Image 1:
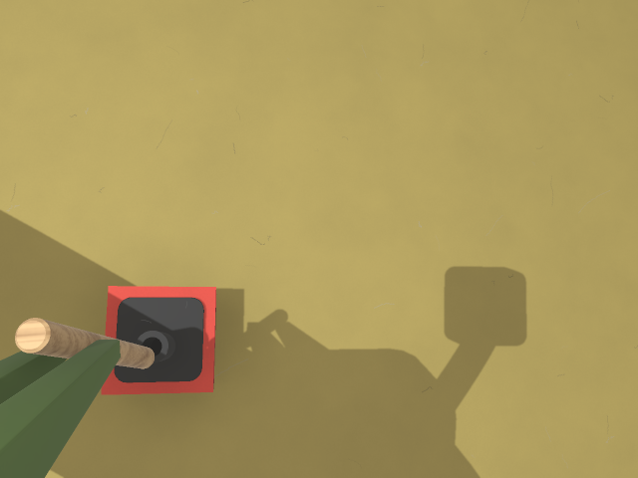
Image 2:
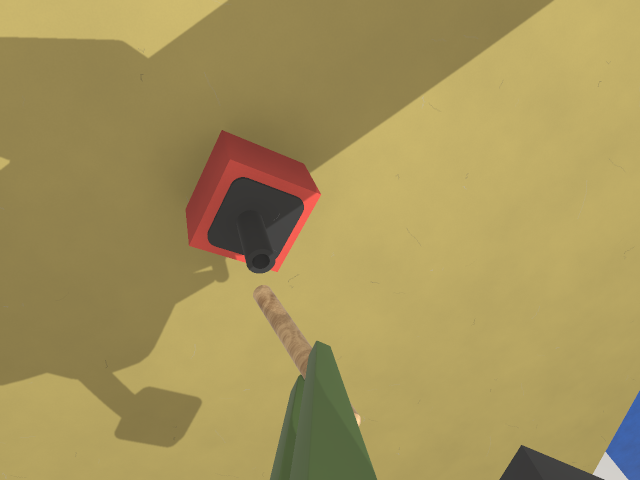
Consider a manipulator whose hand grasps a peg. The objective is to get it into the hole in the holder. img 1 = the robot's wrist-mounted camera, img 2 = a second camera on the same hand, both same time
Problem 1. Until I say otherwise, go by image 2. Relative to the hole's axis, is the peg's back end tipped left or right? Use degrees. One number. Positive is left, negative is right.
-10
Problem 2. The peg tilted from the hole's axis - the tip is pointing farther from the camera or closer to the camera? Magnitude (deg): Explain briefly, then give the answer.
Tip at [261, 292]
30 mm back along its center line: [287, 332]
If it were straight, that would be at [275, 342]
The difference has a component of 5.2 px closer to the camera
At about 2.03 px/mm, that's 5.2 / 2.03 = 2.6 mm
Its back end leans asin(2.6 / 30) = 5° that way, so its tip points farther from the camera
Answer: farther, 5°
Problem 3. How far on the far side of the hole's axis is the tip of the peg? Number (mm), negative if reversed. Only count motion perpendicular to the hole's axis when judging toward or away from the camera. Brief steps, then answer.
Tip at [261, 292], hole at [261, 261]
Gap along the axis ≈ 23.9 mm
Pushed straight in, it lands at [252, 259]
Its miss has a component of 3.7 px closer to the camera
Scale that way ≈ 1.84 px/mm
Offset = 3.7 / 1.84 = 2.0 mm
Answer: -2.0
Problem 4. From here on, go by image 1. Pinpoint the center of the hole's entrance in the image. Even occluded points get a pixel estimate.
[151, 346]
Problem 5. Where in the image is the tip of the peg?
[144, 357]
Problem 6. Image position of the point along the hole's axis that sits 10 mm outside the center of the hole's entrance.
[148, 347]
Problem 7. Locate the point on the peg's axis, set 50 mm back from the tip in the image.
[86, 346]
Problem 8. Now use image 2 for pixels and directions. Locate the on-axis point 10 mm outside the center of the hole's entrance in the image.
[264, 274]
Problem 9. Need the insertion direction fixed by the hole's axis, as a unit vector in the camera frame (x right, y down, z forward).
[-0.25, -0.52, 0.81]
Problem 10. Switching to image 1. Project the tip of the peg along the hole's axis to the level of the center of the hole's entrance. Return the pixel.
[152, 356]
